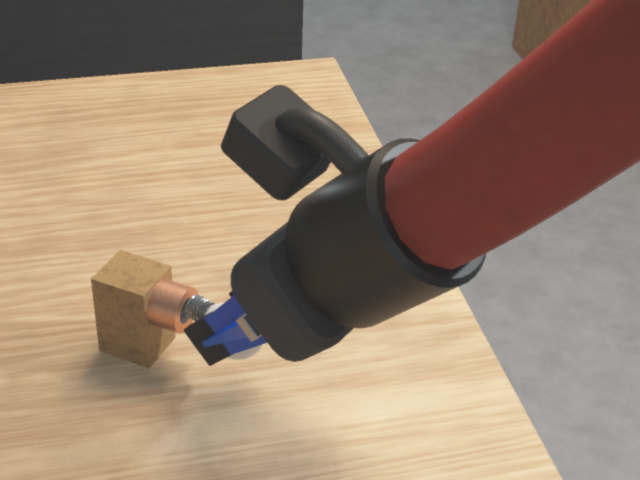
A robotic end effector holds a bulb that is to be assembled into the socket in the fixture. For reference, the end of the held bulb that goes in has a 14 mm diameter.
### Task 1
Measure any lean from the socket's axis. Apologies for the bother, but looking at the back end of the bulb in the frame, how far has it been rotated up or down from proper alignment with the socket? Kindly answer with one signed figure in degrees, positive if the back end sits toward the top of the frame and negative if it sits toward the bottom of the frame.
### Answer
-9.0°
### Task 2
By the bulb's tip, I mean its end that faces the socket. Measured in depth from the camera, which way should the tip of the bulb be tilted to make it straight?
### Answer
Toward the camera
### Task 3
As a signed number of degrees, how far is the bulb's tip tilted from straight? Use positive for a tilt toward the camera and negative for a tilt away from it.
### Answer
-9.1°
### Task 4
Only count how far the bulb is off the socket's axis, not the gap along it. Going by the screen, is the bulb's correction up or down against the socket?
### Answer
The correction is down on the screen.
